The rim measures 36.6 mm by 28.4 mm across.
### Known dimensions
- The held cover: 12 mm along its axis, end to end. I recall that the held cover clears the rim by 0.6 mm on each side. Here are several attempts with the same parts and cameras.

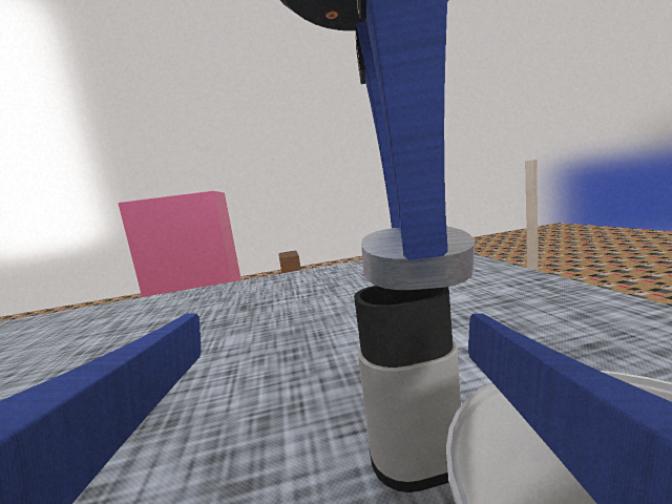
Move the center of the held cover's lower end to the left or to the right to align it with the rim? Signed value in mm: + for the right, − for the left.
-6.7

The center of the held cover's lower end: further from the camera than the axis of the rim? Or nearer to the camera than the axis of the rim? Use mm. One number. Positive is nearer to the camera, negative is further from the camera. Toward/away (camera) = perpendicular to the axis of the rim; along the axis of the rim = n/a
-3.0

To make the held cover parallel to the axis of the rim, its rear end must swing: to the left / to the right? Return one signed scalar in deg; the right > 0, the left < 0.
-4

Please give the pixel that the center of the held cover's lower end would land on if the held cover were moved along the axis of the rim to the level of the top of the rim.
(417, 288)

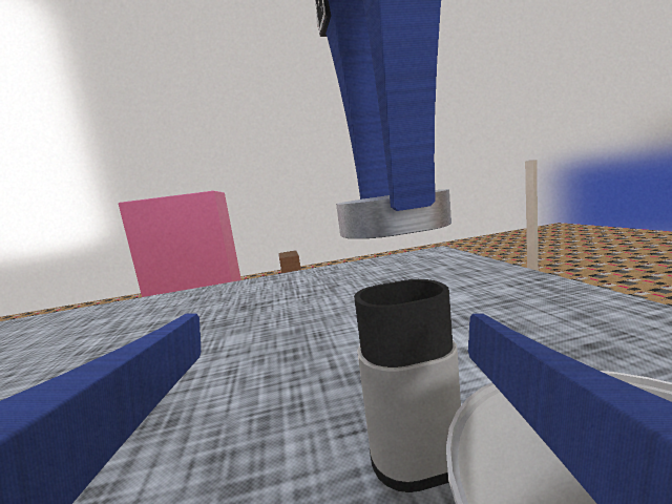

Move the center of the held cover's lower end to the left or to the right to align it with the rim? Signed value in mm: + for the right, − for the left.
0.0

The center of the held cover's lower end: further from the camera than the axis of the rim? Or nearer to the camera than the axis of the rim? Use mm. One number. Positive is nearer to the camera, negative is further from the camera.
0.0

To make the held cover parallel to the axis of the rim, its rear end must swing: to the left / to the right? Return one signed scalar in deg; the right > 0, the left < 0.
0

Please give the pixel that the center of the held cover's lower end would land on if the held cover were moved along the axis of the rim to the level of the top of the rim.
(400, 291)

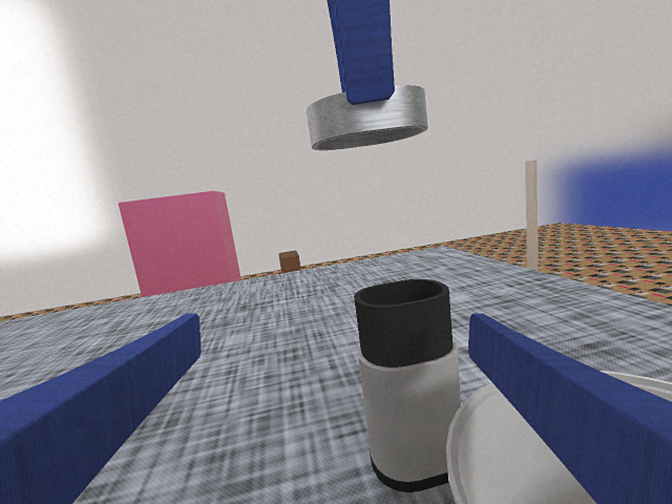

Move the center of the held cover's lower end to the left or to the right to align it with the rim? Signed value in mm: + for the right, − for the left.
6.0

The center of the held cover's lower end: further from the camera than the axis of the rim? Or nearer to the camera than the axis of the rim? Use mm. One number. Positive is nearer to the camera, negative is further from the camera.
2.0

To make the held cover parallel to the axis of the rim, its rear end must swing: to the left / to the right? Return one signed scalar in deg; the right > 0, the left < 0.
1

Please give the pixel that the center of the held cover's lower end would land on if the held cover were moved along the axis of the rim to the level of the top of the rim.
(385, 294)

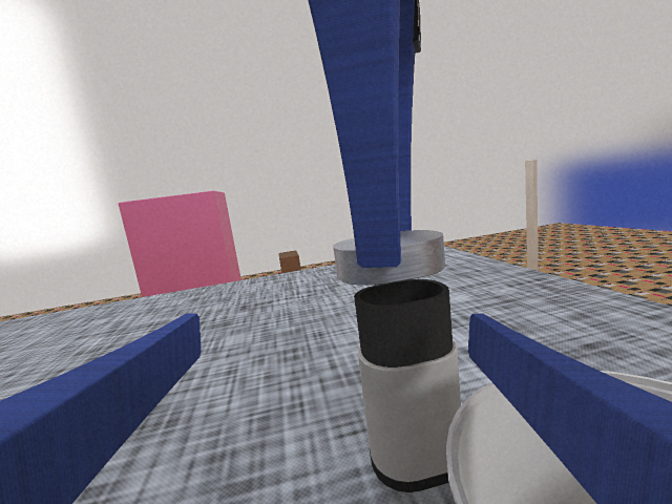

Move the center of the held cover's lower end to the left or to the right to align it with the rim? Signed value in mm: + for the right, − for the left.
3.2

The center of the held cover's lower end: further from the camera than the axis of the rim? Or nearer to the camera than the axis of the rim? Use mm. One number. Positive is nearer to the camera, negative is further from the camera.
0.9

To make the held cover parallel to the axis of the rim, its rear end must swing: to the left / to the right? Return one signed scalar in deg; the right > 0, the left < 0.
0

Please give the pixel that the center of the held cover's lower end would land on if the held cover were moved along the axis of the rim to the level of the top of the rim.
(392, 293)

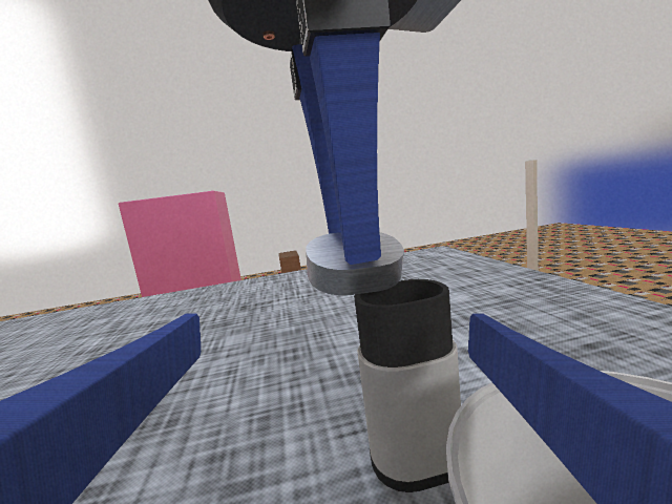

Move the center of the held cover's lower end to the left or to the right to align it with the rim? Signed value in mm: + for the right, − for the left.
18.2

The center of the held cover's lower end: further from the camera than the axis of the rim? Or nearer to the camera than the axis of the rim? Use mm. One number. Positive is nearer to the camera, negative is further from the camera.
-15.6

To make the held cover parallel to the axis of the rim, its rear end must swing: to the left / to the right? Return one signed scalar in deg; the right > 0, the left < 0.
-8

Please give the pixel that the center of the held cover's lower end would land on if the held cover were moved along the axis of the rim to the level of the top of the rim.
(355, 284)

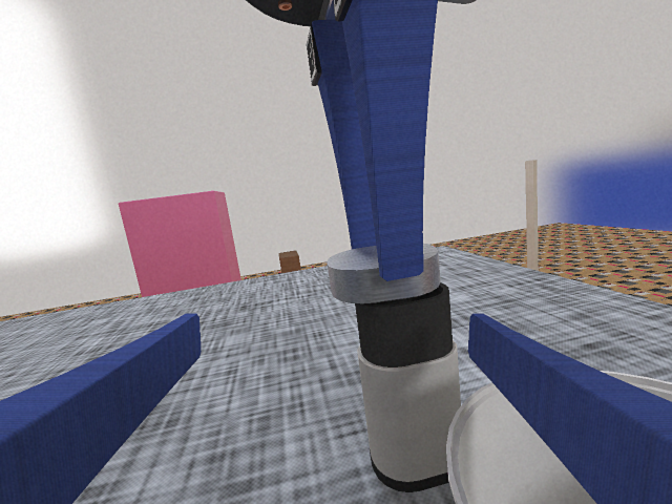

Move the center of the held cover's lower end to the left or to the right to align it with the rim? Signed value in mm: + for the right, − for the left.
6.0

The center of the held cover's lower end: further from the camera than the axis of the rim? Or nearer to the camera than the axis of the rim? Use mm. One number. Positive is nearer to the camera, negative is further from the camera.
2.5

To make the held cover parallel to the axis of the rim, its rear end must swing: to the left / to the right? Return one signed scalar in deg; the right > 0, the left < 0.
0

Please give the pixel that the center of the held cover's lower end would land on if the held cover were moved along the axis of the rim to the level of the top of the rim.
(385, 294)

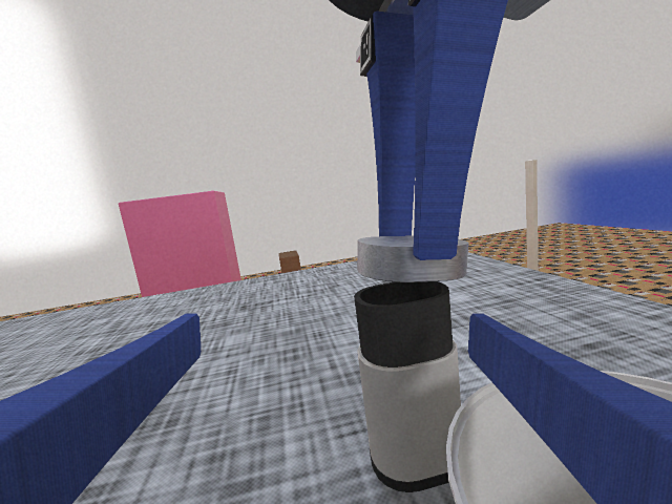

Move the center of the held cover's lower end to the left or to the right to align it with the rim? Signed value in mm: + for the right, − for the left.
-4.5

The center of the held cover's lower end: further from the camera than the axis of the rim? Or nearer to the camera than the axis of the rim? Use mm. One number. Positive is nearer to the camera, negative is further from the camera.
-1.8

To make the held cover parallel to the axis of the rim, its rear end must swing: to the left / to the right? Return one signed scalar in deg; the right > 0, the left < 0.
-7

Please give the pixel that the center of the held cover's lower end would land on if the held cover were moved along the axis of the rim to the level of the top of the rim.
(411, 289)

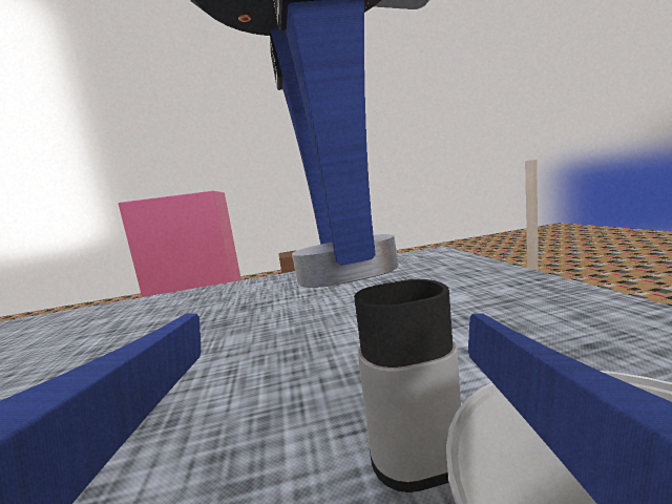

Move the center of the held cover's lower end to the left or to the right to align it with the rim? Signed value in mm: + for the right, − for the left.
20.1

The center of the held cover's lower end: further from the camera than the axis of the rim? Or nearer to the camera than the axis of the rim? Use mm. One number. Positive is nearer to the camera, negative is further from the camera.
-4.2

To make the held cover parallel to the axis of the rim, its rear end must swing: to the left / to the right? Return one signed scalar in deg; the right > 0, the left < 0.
3

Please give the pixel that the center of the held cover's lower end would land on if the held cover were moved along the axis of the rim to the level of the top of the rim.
(350, 293)
